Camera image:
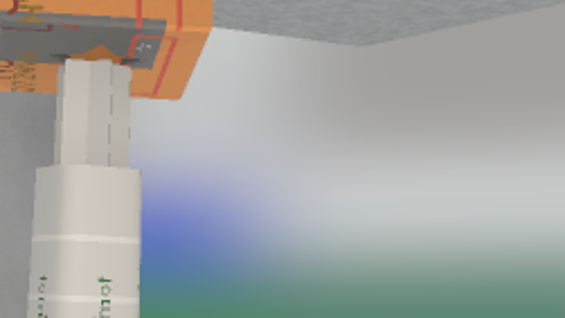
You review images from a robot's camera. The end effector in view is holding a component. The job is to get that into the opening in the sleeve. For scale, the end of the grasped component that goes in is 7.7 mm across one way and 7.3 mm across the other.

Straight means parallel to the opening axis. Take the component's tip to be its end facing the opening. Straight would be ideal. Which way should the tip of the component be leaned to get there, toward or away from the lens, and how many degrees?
Away from the lens, 11°
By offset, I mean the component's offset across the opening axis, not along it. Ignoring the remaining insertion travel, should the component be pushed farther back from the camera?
Yes.
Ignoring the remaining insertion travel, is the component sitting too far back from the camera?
No.
